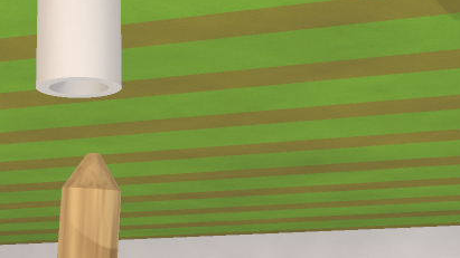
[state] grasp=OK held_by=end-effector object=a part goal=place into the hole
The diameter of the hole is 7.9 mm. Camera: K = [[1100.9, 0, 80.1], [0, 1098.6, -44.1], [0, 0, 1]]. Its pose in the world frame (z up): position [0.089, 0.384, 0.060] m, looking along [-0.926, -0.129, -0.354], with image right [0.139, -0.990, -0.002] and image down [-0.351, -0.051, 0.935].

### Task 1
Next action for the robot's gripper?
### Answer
Swing the part's tail end 4° right and 7° towards the camera, pivoting on its tip. Move the part 0.20 cm left and 0.24 cm away from the camera. Then slide it straight in.

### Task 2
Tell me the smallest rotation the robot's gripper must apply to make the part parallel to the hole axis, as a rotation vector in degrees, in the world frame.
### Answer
[3, 7, 0]

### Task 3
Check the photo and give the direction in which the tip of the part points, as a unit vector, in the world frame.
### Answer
[0.13, -0.05, -0.99]

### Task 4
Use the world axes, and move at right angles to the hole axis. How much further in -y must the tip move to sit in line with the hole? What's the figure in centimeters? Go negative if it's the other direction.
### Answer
-0.16

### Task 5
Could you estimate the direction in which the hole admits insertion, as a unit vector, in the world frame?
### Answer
[0.00, 0.00, -1.00]

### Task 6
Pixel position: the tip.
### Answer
(93, 153)

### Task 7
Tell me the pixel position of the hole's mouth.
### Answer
(78, 87)

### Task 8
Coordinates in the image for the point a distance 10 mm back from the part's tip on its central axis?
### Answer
(88, 233)

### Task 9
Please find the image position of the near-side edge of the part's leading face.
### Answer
(93, 152)

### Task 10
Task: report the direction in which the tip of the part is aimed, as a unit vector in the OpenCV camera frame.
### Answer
[0.07, -0.97, 0.24]

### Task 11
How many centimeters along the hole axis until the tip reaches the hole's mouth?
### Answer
0.92 cm

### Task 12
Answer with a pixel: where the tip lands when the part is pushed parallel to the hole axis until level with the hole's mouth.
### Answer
(93, 83)

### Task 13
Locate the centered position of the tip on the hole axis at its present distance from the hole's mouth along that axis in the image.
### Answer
(78, 156)
